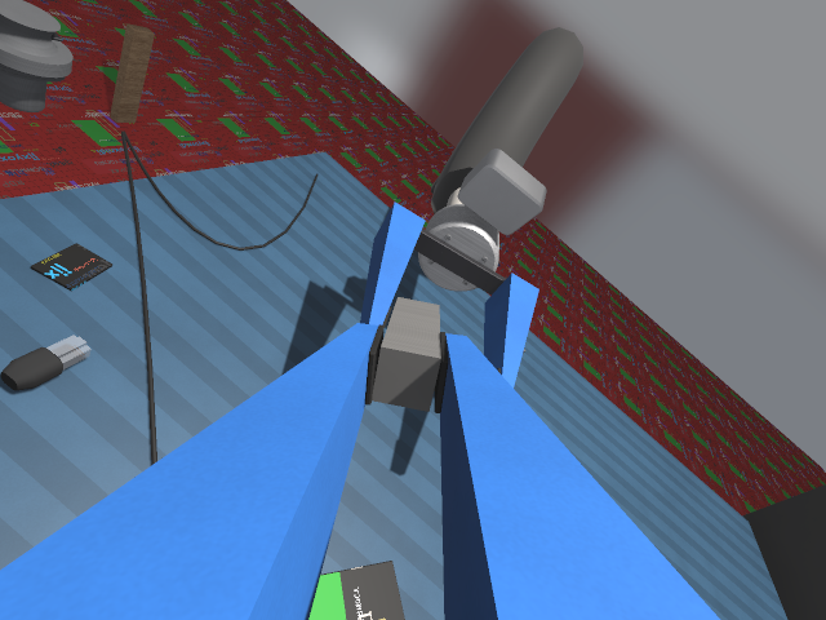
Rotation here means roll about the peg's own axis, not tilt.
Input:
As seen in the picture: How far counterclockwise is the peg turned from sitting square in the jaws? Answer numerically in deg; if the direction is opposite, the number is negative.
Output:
-4.3
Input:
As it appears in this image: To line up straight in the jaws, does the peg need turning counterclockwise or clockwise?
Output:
counterclockwise
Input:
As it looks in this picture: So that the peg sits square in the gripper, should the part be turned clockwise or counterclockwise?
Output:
counterclockwise
